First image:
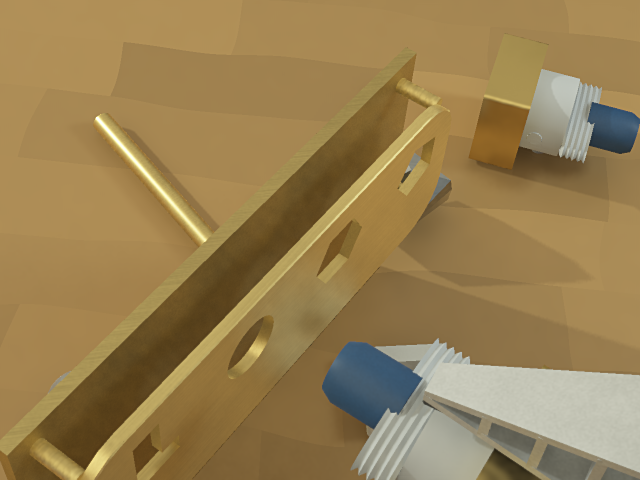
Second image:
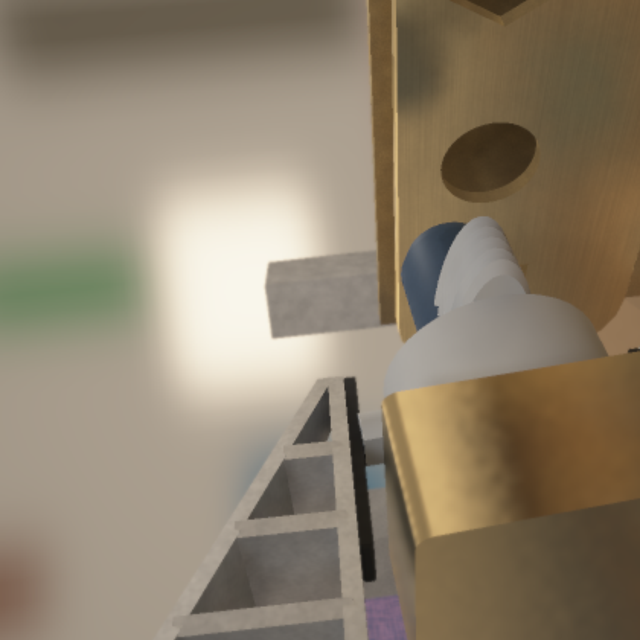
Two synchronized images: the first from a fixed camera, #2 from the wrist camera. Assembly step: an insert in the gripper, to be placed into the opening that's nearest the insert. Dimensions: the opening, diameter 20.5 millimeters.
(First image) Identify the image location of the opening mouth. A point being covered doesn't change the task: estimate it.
(251, 347)

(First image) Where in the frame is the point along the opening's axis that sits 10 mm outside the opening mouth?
(280, 366)

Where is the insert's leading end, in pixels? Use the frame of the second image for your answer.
(446, 253)

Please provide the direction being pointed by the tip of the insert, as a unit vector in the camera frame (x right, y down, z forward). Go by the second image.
[-0.18, -0.69, 0.70]

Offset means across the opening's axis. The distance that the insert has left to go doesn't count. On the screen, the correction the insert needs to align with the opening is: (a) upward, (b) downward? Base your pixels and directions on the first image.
(b) downward

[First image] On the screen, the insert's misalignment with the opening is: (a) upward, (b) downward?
(a) upward

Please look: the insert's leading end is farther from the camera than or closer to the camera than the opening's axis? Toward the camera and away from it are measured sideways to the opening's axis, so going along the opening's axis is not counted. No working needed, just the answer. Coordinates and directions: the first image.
Closer

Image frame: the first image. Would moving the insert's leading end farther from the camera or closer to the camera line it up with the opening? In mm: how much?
Farther, 11 mm

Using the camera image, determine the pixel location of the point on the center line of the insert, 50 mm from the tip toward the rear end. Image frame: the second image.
(536, 495)

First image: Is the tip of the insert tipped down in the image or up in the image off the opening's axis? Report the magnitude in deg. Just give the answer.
Down, 2 deg

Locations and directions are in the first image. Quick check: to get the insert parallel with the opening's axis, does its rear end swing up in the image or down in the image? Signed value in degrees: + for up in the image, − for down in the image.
-2

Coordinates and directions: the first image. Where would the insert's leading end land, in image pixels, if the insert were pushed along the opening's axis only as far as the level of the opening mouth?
(257, 313)

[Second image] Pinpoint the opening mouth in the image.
(490, 164)

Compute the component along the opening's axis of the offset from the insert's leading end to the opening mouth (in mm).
26 mm

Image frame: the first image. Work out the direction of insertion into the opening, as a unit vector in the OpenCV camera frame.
[-0.81, -0.50, 0.32]

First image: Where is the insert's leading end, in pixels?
(336, 365)

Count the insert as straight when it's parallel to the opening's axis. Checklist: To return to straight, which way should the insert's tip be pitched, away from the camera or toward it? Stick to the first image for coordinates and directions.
The tip should be pitched 5° away from the camera.

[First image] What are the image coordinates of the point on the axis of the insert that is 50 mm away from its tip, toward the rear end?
(507, 469)

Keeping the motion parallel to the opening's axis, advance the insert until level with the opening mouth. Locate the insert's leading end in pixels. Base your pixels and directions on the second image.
(422, 162)

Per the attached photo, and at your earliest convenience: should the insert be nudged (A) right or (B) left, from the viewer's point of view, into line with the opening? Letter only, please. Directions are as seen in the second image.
A

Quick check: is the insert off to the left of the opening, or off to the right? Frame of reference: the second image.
It's off to the left.
